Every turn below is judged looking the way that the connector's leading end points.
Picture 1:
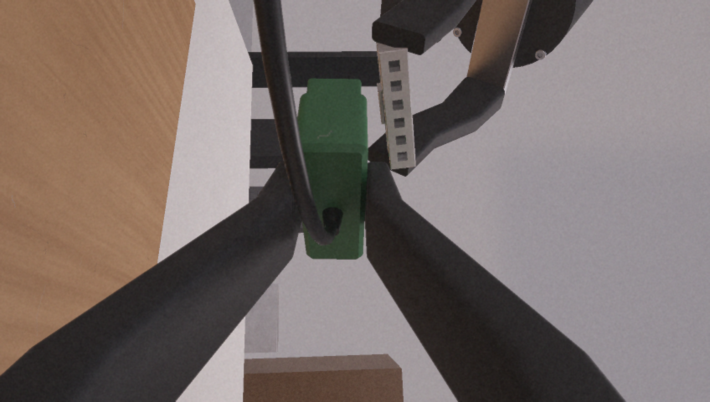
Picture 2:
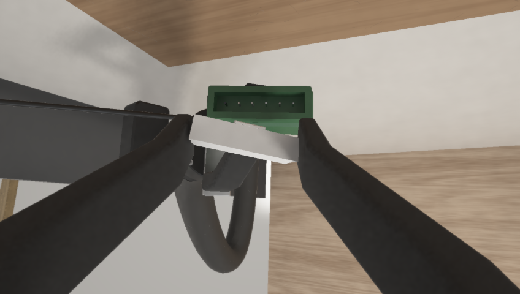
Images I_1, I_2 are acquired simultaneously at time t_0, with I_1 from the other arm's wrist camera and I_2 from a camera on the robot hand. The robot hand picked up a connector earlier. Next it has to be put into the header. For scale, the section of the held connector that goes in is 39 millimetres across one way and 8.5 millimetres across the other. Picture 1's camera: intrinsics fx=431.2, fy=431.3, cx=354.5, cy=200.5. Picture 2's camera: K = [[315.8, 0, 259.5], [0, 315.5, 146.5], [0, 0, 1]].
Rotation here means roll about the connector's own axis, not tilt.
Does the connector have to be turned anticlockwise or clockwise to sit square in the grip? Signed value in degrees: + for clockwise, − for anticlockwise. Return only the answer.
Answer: -9
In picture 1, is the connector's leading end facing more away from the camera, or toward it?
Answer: toward
